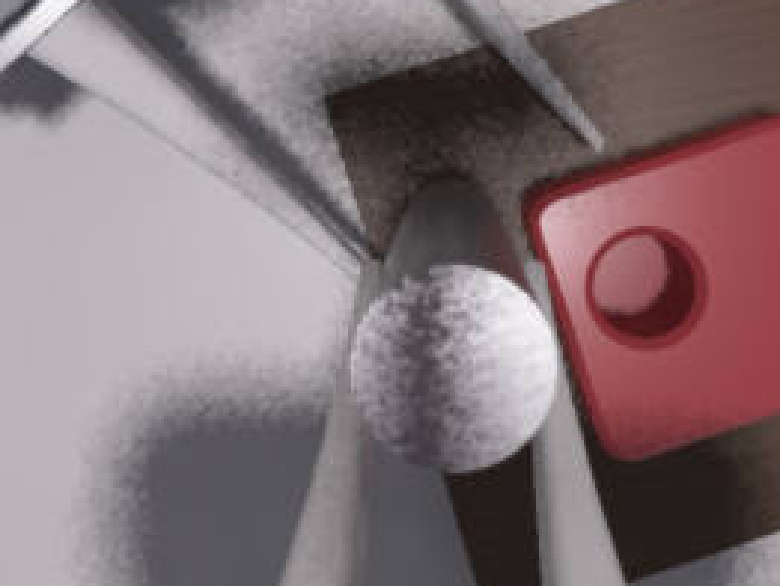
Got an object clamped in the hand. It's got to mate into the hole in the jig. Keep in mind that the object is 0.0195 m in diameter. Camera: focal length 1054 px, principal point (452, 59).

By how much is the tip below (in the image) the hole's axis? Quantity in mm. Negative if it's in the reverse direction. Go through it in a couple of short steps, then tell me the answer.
Tip at (451, 231), hole at (646, 288)
Gap along the axis ≈ 2.8 mm
Pushed straight in, it lands at (451, 229)
Its miss has a component of 58.5 px up in the image
Scale that way ≈ 5.21 px/mm
Offset = 58.5 / 5.21 = 11.2 mm
Answer: -11.2
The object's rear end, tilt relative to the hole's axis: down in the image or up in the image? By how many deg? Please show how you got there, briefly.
Tip at (451, 231)
50 mm back along its center line: (452, 275)
If it were straight, that would be at (451, 261)
The difference has a component of 13.5 px down in the image
At about 7.01 px/mm, that's 13.5 / 7.01 = 1.9 mm
Its rear end leans asin(1.9 / 50) = 2° that way, so its tip points up in the image
Answer: down, 2°
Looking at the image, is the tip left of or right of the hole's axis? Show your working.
Tip at (451, 231), hole at (646, 288)
Gap along the axis ≈ 2.8 mm
Pushed straight in, it lands at (451, 229)
Its miss has a component of 194.4 px left
Scale that way ≈ 5.16 px/mm
Offset = 194.4 / 5.16 = 37.7 mm
Answer: left
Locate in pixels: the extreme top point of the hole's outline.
(645, 236)
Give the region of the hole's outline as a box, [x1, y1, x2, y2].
[595, 236, 697, 340]
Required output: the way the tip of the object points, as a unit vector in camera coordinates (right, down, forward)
[0.00, 0.04, 1.00]
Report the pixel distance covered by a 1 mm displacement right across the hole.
5.2
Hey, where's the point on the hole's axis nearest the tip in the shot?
(649, 290)
